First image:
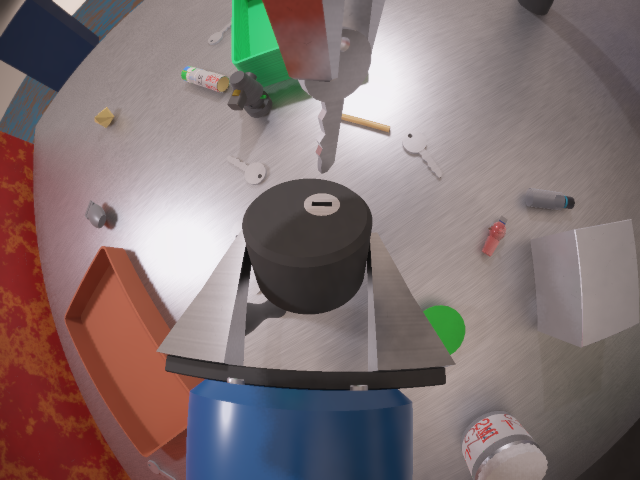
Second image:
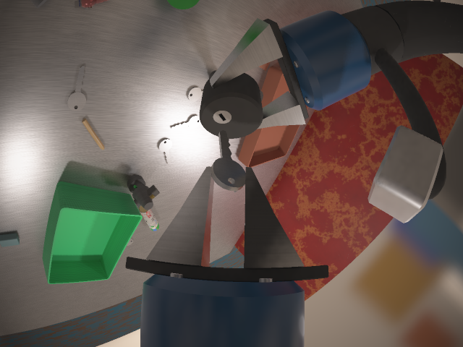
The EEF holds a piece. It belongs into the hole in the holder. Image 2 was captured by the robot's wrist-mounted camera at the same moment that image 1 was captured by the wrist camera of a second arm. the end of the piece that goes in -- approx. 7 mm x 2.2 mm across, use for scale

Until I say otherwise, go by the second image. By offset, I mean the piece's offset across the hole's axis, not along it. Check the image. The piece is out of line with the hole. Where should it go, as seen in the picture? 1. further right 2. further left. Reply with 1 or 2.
2
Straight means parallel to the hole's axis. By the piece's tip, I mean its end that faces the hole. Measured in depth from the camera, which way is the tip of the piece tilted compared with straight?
Away from the camera
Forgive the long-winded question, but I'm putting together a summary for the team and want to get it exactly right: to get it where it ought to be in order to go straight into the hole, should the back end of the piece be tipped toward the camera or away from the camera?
Away
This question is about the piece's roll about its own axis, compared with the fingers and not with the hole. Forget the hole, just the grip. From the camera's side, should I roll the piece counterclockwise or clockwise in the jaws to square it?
counterclockwise
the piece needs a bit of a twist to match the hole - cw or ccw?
cw
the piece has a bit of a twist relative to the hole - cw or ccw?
ccw
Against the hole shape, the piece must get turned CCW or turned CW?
CW
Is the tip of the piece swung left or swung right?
It's swung left.
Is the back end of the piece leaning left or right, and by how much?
Right, 5.6°
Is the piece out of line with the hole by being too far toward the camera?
Yes
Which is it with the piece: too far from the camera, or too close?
Too close to the camera, 1.2 mm.
